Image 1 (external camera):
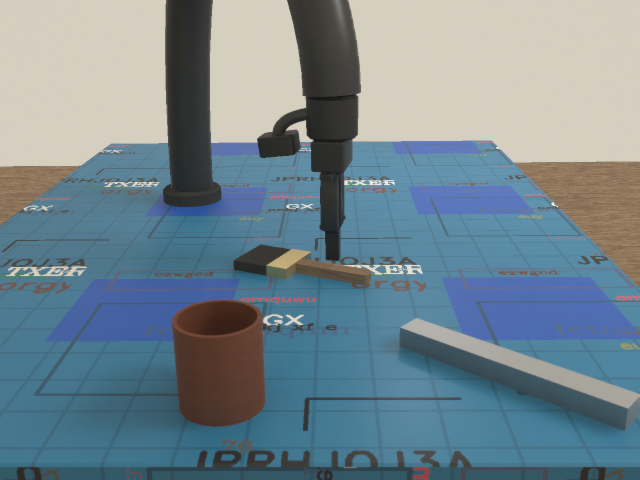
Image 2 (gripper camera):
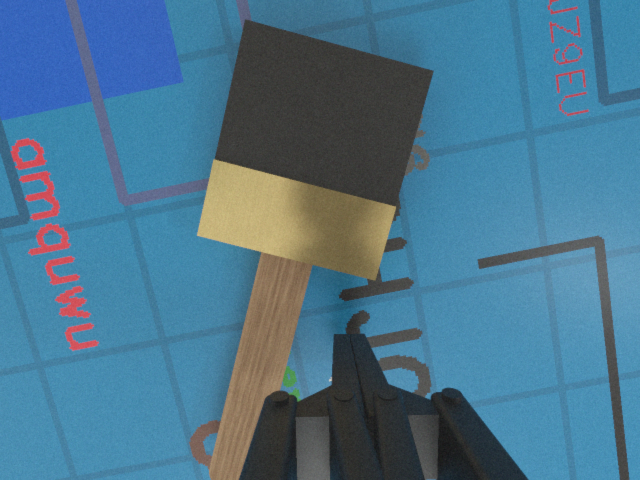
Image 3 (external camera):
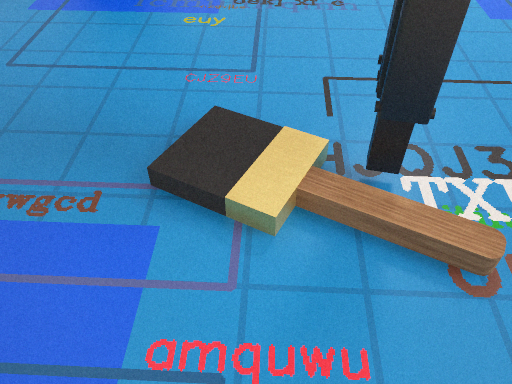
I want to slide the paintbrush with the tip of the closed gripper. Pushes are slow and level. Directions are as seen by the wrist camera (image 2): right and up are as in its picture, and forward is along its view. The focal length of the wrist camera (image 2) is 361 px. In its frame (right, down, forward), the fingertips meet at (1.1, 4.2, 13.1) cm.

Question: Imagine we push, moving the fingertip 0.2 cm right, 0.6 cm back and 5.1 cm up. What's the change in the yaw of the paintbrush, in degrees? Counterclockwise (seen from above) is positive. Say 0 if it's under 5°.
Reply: 18

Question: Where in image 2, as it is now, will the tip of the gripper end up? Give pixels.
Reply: (356, 213)

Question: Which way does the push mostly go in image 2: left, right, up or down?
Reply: up

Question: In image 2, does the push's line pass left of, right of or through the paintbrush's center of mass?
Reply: Right of it
